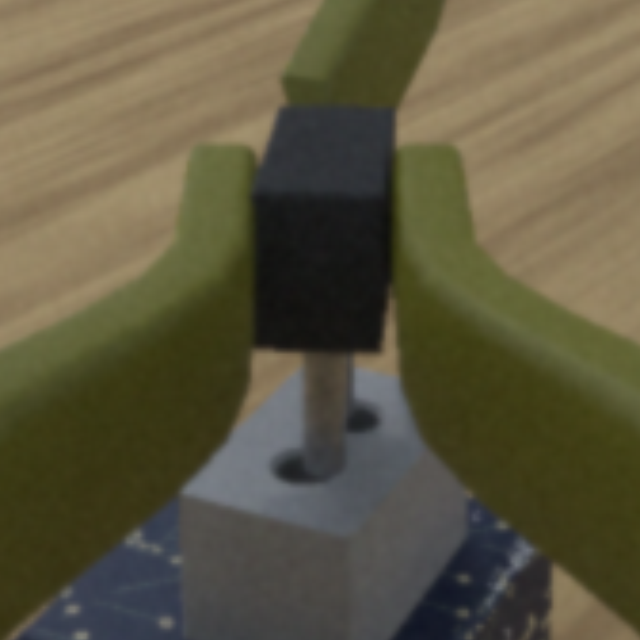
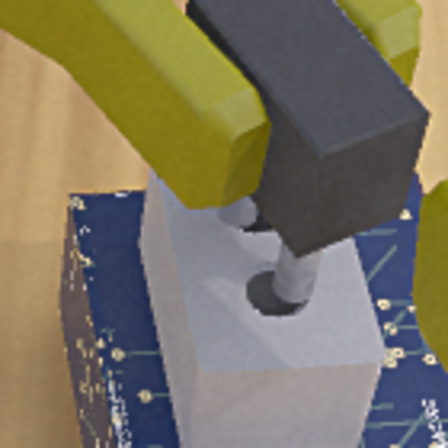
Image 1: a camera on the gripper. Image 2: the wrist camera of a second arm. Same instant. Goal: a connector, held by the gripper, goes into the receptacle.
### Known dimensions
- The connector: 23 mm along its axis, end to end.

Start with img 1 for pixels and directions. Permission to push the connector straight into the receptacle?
No. Roll the connector 21 degrees clockwise, as seen from its rear end. Then slide it straight in.
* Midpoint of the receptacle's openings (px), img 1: (328, 440)
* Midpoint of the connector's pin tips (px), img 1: (329, 437)
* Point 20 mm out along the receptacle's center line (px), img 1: (326, 194)
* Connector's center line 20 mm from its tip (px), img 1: (327, 191)
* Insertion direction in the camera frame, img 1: [0.01, 0.95, 0.30]
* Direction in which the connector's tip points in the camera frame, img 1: [0.01, 0.95, 0.30]
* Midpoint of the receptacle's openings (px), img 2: (264, 248)
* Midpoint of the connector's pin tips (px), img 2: (264, 248)
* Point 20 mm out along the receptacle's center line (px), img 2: (299, 80)
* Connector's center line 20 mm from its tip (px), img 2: (299, 81)
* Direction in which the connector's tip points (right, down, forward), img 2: [0.05, 0.68, 0.73]
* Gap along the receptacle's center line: 0.2 mm
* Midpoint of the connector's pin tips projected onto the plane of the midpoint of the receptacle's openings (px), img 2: (264, 249)
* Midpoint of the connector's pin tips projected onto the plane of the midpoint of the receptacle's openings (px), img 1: (329, 439)
